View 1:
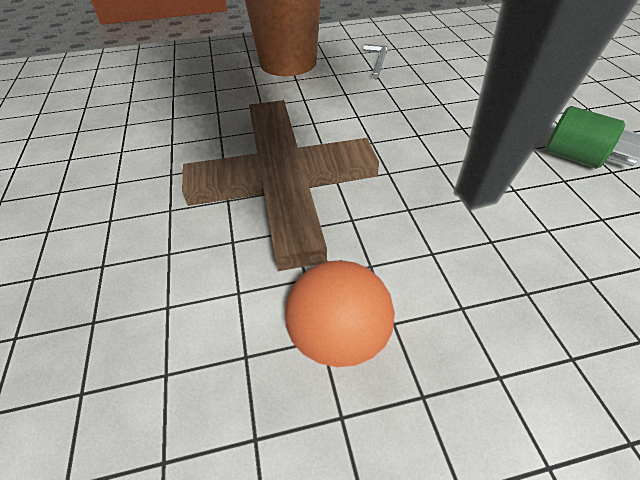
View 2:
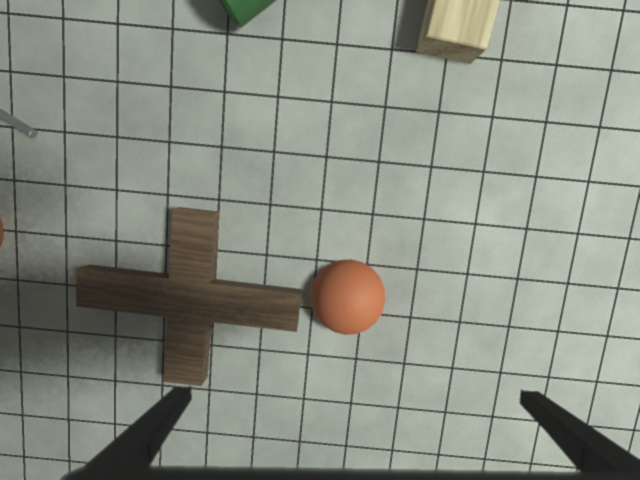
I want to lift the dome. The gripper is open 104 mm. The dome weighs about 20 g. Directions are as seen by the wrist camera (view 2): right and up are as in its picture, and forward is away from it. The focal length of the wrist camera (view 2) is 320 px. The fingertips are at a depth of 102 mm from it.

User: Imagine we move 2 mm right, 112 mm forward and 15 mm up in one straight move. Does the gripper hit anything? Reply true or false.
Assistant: true
